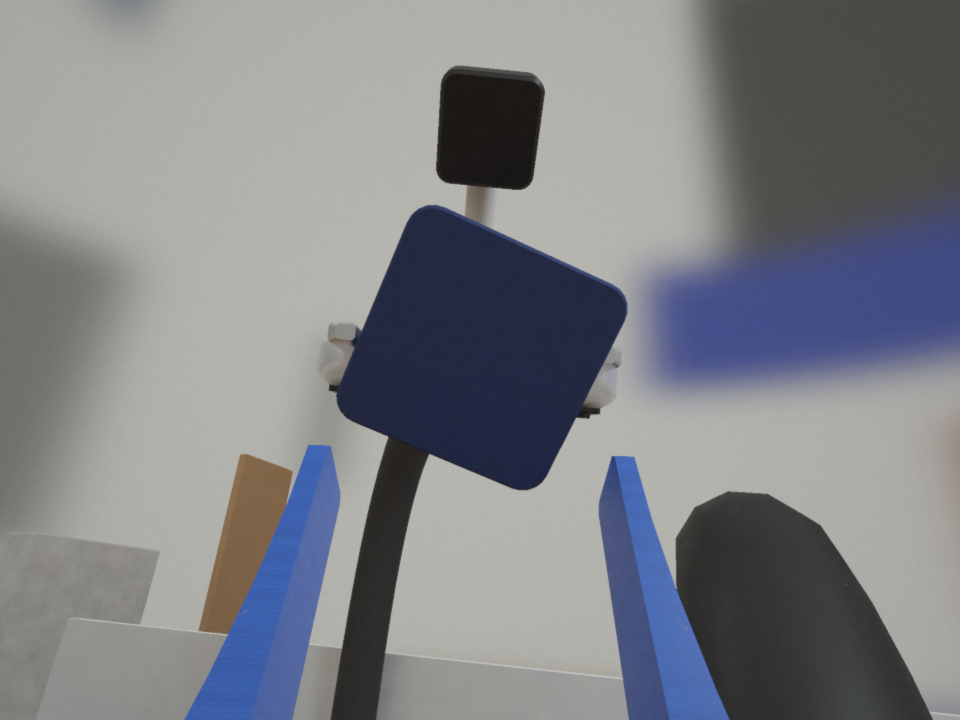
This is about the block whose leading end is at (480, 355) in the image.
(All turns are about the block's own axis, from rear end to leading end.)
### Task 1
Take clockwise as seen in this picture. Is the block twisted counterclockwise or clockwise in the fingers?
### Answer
Clockwise
